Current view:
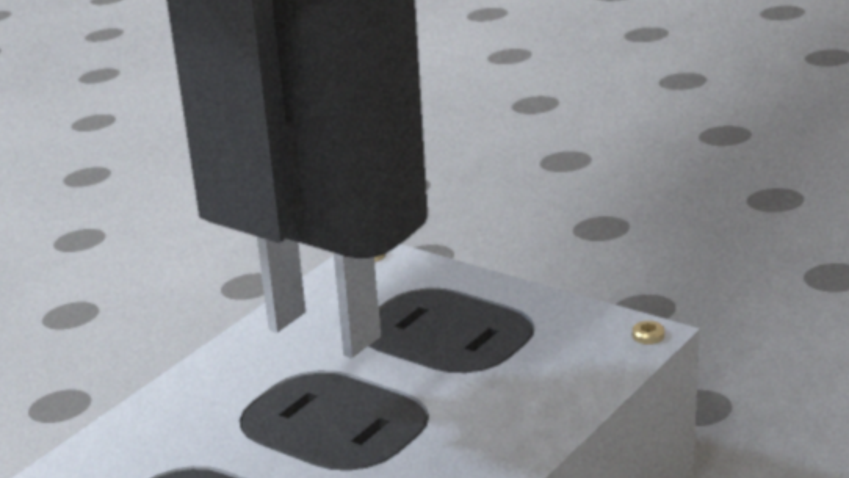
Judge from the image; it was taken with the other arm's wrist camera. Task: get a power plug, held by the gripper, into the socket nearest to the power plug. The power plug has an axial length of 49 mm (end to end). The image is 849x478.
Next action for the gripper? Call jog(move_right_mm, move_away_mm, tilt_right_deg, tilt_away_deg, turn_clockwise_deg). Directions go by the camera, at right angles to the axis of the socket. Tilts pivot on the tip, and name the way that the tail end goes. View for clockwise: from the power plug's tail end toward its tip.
jog(0.0, 0.0, 0, 0, 0)
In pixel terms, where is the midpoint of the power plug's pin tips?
(324, 335)
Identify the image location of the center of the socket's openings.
(333, 418)
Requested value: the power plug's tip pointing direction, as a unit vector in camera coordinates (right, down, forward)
[0.06, 0.81, 0.58]
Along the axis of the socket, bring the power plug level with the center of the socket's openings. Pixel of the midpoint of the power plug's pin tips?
(333, 418)
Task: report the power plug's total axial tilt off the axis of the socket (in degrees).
0
